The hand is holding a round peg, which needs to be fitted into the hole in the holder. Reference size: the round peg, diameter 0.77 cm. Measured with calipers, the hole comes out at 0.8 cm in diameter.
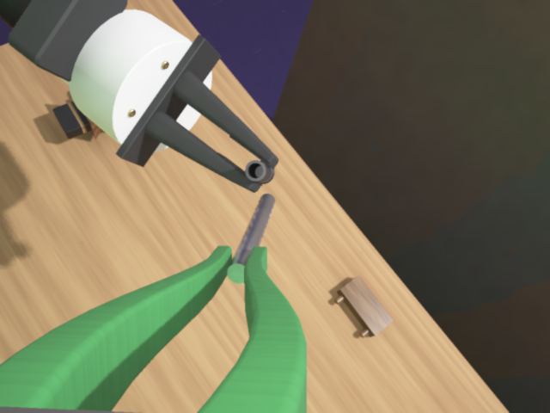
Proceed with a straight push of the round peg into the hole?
Not yet. Swing the round peg's back end 3° right and 18° up in the image, pivoting on its tip. Shift the round peg 7 mm left and 15 mm up in the image. Then slide it straight in.
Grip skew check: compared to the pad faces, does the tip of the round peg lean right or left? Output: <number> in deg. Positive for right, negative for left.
+3
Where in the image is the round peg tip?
(267, 200)
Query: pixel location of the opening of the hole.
(255, 170)
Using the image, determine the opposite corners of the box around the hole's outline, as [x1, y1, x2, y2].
[247, 162, 263, 178]
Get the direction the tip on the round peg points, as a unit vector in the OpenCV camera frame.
[0.12, -0.35, 0.93]
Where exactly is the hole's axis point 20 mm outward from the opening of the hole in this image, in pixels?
(250, 169)
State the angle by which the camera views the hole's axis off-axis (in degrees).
7
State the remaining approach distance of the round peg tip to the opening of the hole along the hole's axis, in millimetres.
Unclear when looking along the axis: about 4 to 29 mm. A side view would help.
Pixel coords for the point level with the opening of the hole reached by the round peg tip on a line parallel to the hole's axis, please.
(269, 200)
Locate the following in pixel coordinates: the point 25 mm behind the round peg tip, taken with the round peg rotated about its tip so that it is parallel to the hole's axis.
(262, 203)
